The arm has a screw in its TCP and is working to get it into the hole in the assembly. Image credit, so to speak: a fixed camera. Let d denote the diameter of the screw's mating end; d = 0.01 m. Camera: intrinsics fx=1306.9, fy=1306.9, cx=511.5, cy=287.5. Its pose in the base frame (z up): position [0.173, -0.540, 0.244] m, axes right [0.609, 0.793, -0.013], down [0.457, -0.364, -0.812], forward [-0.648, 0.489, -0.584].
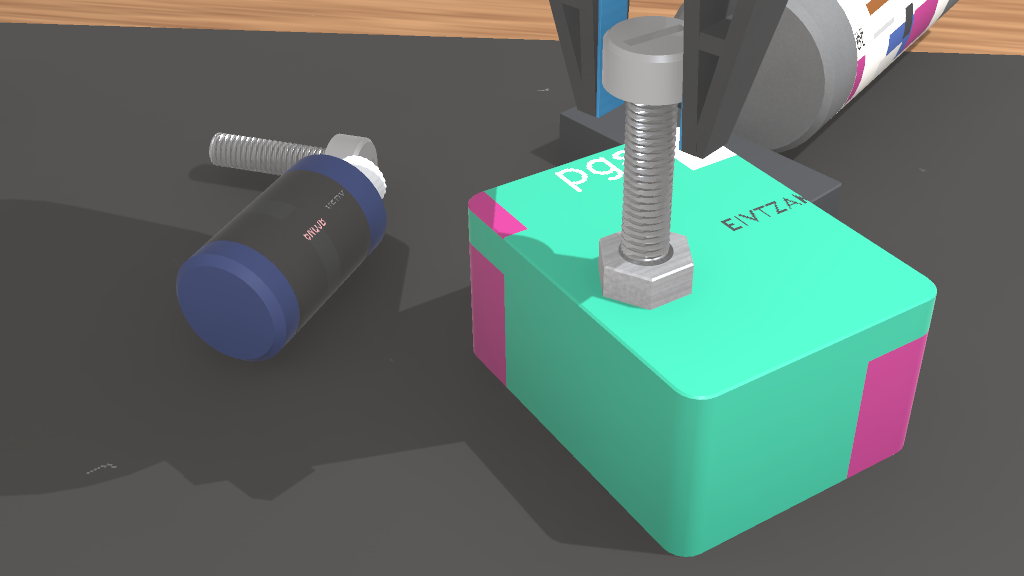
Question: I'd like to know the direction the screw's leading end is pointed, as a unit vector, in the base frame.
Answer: [0.01, 0.00, -1.00]

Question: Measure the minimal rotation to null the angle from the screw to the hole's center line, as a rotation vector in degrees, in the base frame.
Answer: [0, 0, 0]

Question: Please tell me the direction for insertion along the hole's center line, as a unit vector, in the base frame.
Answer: [0.00, 0.00, -1.00]
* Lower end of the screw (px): (644, 249)
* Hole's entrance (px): (646, 250)
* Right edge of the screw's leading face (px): (668, 250)
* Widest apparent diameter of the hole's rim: 55 px
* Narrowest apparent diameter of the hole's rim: 31 px
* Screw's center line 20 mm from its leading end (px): (649, 163)
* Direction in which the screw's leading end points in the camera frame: [0.02, 0.81, 0.58]
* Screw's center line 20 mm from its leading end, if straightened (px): (649, 163)
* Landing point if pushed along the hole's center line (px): (644, 250)
